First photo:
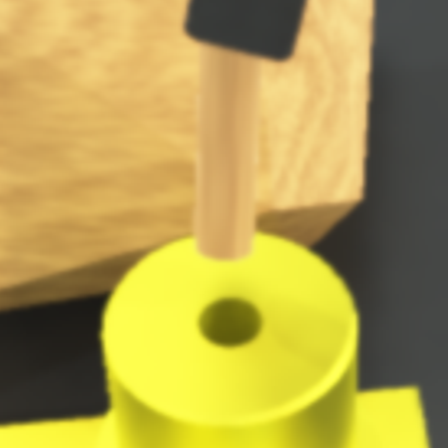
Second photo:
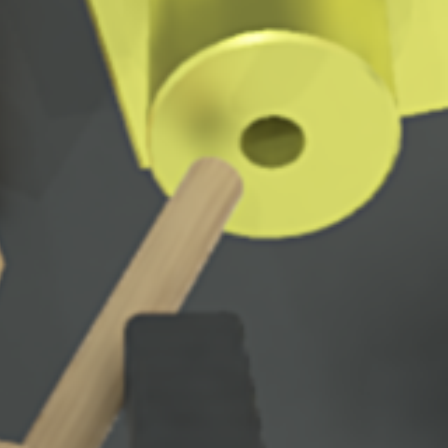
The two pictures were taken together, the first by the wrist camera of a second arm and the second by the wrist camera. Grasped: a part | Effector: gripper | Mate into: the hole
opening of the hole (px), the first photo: (229, 322)
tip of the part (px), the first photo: (224, 247)
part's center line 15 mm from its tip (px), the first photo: (230, 61)
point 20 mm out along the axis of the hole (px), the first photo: (218, 131)
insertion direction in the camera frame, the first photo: [-0.01, 0.60, 0.80]
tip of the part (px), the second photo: (215, 181)
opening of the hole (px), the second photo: (272, 142)
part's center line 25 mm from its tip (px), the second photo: (89, 398)
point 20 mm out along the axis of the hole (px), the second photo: (280, 323)
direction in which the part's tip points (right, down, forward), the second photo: [0.36, -0.67, 0.65]
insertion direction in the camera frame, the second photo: [0.02, -0.72, 0.69]
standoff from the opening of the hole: 0.35 cm
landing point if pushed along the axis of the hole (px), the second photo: (215, 152)
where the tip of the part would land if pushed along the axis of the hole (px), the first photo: (225, 278)
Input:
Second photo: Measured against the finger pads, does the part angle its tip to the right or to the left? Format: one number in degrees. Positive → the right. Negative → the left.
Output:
24
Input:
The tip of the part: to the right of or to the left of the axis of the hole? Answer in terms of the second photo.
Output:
left
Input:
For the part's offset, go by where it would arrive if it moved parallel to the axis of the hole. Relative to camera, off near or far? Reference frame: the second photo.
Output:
Far
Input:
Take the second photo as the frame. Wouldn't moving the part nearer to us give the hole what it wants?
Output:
Yes
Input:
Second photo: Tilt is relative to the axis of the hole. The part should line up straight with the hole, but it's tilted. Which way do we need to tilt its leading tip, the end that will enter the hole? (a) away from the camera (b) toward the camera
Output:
b
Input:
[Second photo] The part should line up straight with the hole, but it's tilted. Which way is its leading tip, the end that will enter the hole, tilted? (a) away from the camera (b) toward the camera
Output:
a
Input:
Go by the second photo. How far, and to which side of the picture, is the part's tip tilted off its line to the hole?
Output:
20° to the right
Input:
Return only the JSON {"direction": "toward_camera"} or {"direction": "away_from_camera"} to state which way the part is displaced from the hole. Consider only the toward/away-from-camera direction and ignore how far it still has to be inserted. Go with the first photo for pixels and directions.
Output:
{"direction": "away_from_camera"}
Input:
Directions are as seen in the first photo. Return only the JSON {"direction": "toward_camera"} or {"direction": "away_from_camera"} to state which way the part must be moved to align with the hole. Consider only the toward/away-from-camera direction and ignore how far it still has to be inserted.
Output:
{"direction": "toward_camera"}
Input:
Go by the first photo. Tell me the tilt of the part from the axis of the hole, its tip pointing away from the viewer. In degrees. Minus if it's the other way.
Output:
-20
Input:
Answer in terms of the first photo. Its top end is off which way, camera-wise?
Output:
Away from the camera.
